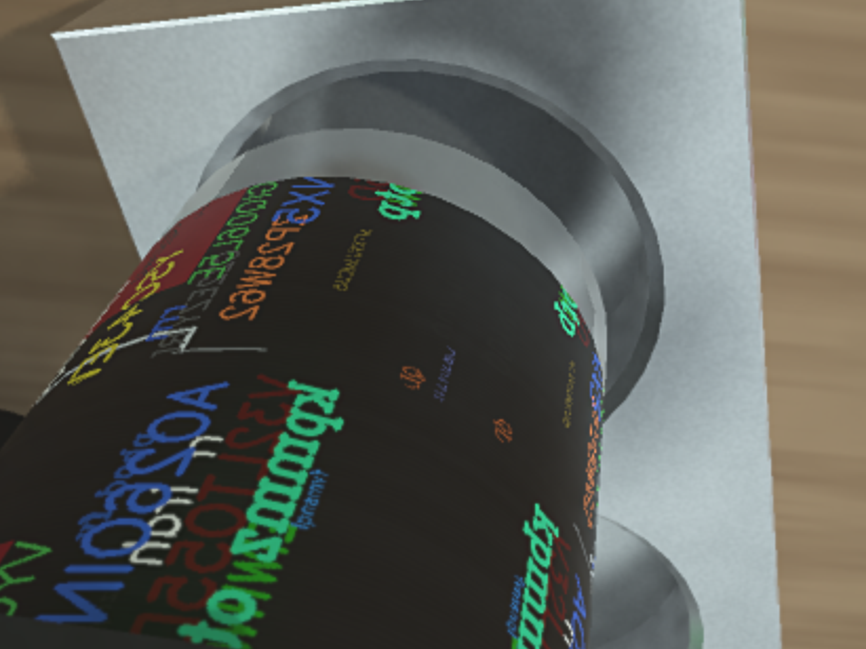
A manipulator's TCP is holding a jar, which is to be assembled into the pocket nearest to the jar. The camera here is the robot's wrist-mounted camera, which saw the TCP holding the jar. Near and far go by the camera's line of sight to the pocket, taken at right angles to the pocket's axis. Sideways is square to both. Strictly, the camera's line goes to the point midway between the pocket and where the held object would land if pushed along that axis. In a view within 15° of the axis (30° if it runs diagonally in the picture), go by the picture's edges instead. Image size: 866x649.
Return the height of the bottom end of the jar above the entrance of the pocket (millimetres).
7 mm

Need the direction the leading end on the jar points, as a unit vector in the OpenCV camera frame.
[0.01, -0.57, 0.82]

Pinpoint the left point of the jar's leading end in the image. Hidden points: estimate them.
[186, 255]

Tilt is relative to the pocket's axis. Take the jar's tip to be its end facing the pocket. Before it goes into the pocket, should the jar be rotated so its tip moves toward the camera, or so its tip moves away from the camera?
It should be rotated so its tip moves away from the camera.

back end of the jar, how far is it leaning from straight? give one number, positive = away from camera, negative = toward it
+4°

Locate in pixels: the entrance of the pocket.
[428, 291]

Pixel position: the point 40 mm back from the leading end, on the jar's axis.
[302, 569]

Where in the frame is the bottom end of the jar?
[389, 323]

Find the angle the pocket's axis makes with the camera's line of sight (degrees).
31°

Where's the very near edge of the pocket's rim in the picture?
[500, 95]

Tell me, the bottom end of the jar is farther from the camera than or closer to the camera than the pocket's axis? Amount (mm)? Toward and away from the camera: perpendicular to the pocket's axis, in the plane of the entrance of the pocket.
Farther, 2 mm

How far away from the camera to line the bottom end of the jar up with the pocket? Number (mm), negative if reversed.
-2

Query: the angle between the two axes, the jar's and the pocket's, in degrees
4°
